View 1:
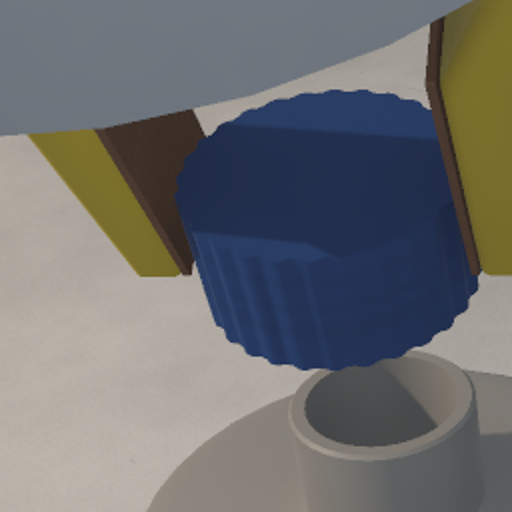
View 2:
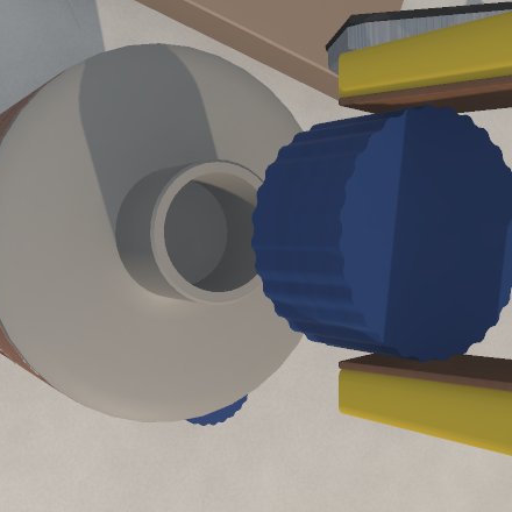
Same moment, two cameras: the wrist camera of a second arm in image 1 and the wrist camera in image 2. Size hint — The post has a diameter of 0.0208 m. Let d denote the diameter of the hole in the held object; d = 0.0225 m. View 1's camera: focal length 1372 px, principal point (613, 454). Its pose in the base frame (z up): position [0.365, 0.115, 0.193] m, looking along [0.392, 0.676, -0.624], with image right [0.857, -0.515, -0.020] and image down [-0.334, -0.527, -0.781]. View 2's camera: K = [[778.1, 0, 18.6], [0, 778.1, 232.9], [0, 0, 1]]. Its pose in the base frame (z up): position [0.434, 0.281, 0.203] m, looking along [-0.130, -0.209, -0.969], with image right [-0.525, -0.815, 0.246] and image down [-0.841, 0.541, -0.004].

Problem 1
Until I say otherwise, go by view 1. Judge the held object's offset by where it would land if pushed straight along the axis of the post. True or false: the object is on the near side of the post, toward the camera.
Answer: True
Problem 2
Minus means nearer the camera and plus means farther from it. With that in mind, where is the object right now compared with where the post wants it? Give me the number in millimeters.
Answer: -5.4 mm
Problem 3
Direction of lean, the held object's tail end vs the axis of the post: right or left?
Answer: left
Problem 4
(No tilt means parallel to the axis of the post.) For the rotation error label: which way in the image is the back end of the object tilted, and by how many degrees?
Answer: Left, 2°
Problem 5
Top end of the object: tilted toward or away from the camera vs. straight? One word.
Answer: toward
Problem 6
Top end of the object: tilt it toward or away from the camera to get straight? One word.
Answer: away
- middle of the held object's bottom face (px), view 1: (346, 277)
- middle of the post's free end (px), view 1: (382, 399)
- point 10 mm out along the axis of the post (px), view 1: (370, 324)
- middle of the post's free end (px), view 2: (219, 232)
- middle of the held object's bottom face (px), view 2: (341, 233)
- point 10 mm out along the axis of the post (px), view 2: (257, 231)
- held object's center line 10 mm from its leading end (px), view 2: (412, 233)
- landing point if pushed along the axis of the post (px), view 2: (254, 233)
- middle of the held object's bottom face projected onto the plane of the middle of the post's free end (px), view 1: (371, 430)
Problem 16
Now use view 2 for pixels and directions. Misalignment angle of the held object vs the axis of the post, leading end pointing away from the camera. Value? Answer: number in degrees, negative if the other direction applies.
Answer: -9
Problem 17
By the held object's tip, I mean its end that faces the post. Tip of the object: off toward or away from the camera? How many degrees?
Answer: Toward, 9°
